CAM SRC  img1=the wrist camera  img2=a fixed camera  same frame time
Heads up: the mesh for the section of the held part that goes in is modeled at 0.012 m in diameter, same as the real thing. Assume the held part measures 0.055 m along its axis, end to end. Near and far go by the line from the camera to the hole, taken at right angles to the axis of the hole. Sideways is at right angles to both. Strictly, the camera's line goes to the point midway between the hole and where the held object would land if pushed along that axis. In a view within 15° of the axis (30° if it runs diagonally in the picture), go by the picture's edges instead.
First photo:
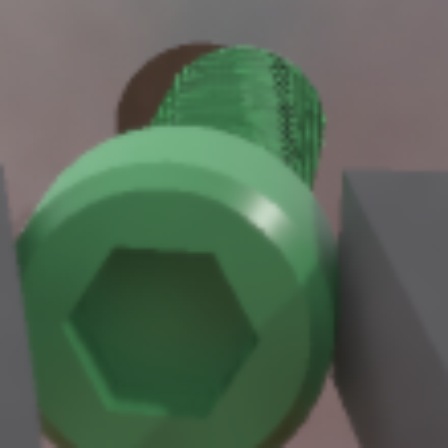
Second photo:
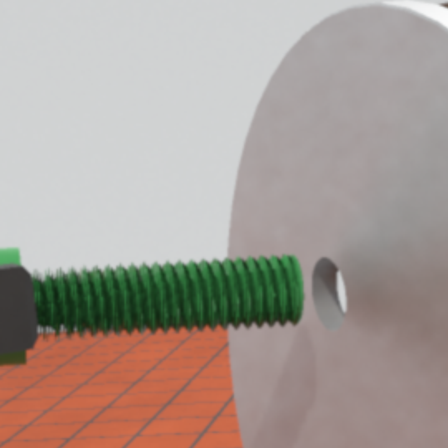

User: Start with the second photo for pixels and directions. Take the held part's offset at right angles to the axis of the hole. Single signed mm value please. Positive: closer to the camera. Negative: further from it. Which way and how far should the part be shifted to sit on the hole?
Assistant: -2.6

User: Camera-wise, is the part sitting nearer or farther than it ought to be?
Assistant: nearer

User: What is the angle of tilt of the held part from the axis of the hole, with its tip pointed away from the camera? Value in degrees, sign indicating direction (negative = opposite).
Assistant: -10.9

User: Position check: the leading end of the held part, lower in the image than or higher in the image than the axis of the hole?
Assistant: Higher

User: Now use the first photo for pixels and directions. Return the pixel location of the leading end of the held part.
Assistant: (243, 124)

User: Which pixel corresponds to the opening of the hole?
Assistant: (198, 123)

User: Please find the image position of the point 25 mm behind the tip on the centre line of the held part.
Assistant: (210, 205)

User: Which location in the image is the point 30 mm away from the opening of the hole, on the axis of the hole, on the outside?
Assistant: (246, 250)

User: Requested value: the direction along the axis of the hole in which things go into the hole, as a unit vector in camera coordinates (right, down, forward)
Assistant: [0.01, -0.27, 0.96]

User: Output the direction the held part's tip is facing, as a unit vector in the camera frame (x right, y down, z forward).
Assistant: [0.21, -0.21, 0.96]

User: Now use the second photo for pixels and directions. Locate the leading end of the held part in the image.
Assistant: (295, 289)

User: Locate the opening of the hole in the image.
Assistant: (328, 294)

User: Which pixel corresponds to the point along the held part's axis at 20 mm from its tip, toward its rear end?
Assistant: (173, 297)

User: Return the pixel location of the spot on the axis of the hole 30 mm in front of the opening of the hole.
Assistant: (158, 320)

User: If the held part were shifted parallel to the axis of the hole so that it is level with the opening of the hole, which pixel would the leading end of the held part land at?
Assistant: (334, 283)

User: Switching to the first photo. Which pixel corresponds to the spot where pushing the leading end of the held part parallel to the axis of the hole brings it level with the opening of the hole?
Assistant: (232, 99)

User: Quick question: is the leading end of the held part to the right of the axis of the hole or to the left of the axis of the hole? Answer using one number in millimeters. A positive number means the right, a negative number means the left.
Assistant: 2.9

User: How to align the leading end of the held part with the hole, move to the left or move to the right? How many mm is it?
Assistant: 2.9 mm left

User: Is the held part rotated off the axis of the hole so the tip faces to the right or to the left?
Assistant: Right
